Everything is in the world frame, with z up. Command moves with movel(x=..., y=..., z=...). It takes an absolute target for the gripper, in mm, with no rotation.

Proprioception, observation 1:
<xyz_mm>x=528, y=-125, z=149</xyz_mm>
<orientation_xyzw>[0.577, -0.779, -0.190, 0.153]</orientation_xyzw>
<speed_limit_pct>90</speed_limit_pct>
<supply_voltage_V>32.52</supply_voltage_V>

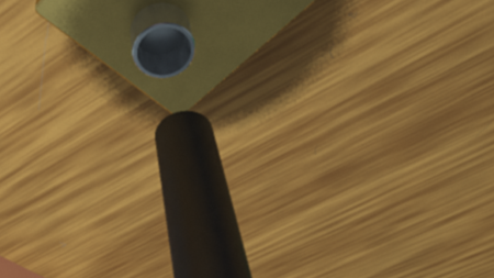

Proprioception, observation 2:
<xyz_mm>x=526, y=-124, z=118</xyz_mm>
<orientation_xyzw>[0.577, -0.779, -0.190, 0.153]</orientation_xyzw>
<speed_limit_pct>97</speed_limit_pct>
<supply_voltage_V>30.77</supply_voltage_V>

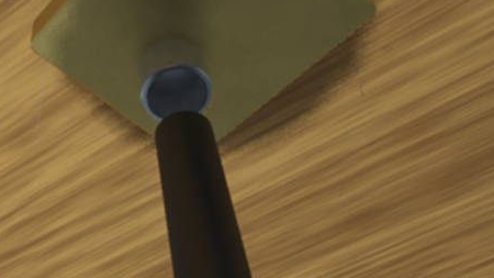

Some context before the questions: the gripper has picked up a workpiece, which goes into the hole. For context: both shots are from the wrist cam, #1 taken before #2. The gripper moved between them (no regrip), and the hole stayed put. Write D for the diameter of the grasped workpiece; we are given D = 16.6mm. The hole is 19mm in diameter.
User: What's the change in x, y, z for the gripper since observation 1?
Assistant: x=-2, y=1, z=-31
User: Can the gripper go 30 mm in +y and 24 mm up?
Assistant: movel(x=526, y=-94, z=142)
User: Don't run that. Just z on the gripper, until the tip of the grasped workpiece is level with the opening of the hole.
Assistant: movel(x=526, y=-124, z=100)
